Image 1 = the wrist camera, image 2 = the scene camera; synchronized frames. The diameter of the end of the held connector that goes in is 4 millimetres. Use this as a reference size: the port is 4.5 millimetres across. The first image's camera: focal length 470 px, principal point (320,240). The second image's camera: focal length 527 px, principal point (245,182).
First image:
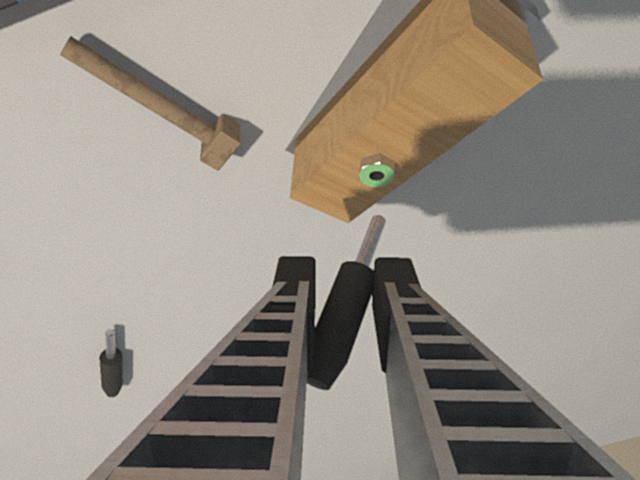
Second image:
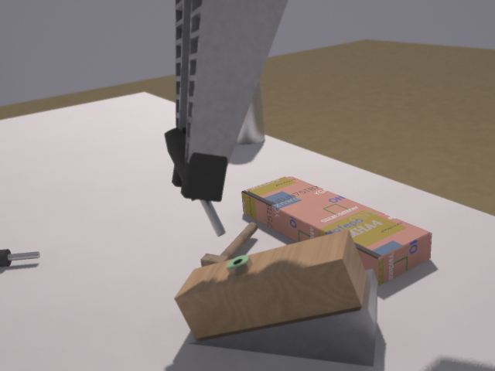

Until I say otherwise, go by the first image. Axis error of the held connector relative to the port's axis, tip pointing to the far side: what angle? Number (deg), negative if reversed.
3
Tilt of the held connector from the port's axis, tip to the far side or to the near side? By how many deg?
3° to the far side
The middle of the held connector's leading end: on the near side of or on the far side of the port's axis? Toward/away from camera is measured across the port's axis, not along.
far side
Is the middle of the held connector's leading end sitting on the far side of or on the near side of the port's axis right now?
far side
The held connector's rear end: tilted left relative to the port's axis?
yes
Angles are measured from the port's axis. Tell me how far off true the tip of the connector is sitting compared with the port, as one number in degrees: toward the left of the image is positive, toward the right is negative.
-18°
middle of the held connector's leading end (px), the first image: (379,218)
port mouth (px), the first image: (376,175)
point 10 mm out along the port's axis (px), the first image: (377,204)
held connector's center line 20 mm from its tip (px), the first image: (356,279)
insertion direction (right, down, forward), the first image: [0.05, -0.85, 0.53]
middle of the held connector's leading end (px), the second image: (222,235)
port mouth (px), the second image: (237,261)
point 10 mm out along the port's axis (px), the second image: (228,241)
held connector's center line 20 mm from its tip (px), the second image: (200,191)
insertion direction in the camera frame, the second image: [0.39, 0.88, 0.26]
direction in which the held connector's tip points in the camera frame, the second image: [0.44, 0.90, -0.06]
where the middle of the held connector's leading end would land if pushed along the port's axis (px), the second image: (235,263)
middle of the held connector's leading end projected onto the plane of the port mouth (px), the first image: (378,178)
